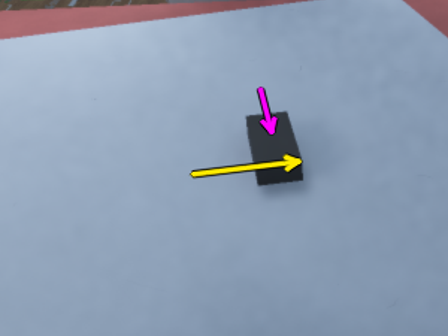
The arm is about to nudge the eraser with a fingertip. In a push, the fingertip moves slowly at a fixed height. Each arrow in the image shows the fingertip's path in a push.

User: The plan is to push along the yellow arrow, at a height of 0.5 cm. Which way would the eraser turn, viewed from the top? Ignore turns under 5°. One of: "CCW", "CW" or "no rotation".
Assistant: CCW
